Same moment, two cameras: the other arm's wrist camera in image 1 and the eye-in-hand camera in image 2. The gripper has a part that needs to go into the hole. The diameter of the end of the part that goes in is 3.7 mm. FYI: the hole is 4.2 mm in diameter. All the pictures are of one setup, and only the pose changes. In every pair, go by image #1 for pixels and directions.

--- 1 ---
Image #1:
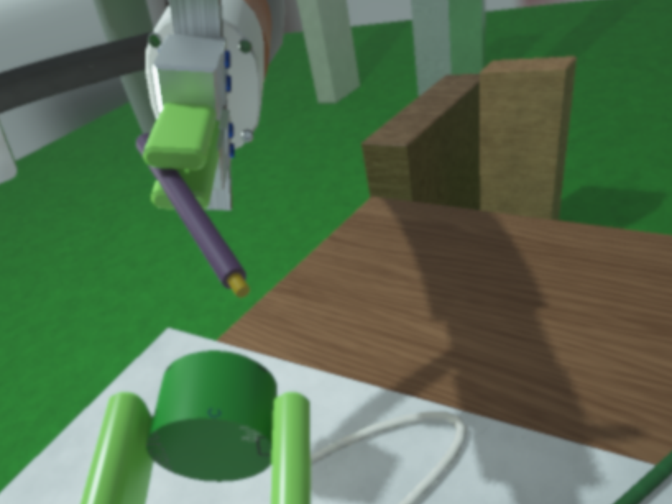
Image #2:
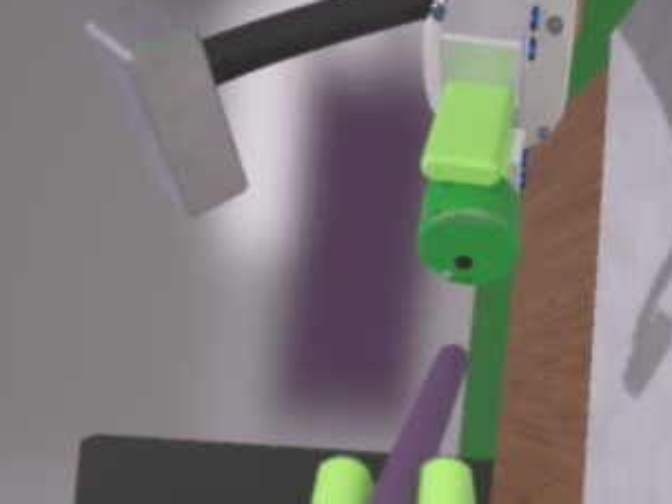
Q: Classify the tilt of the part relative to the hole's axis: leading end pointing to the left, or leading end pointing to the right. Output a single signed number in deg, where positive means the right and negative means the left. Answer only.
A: 30
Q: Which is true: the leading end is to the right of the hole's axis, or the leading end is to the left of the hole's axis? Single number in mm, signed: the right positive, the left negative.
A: -1.1
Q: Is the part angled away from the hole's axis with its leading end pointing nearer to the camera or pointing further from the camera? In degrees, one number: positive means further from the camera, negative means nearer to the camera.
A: 0

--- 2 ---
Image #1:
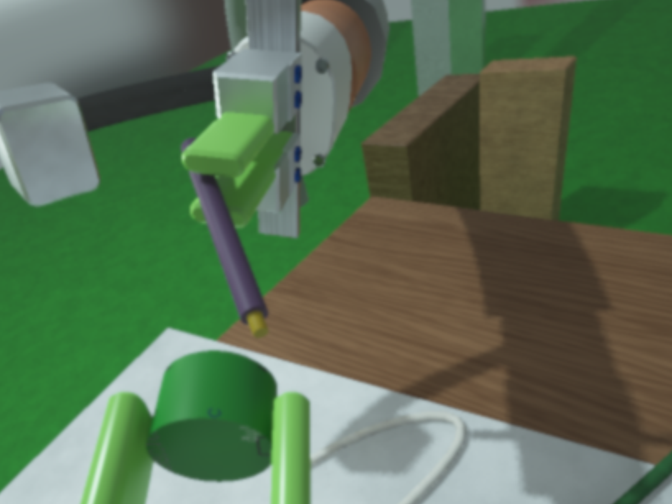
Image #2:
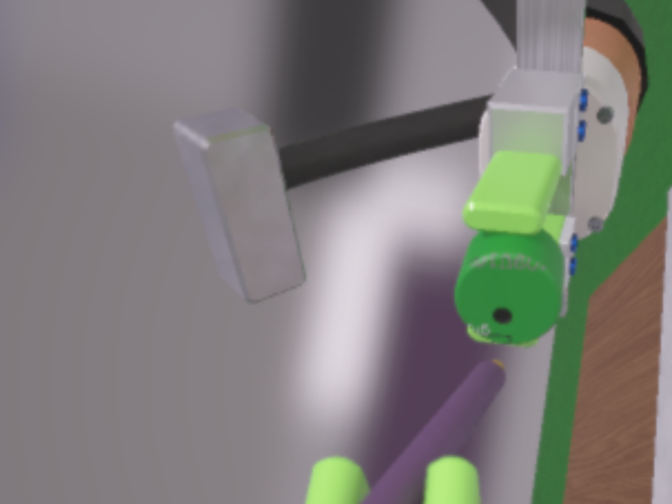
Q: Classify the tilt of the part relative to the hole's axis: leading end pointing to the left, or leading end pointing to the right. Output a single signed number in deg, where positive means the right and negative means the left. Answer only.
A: 20
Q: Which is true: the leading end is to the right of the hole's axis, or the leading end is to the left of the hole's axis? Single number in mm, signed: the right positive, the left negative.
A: 4.1
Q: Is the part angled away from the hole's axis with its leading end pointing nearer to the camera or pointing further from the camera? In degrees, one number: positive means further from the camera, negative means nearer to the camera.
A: 5
